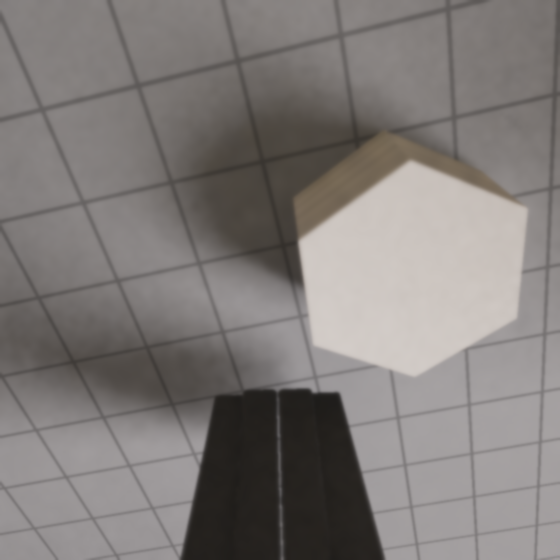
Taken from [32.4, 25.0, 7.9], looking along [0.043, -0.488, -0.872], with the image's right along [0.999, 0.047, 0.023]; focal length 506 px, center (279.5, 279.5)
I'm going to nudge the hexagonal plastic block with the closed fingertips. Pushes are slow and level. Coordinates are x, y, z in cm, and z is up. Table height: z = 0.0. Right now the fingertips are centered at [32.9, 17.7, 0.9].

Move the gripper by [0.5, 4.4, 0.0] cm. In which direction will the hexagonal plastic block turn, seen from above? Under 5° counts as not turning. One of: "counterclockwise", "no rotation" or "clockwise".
clockwise

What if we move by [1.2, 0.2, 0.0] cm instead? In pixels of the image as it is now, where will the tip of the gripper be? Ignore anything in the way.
[342, 426]

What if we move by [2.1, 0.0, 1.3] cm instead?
[399, 488]
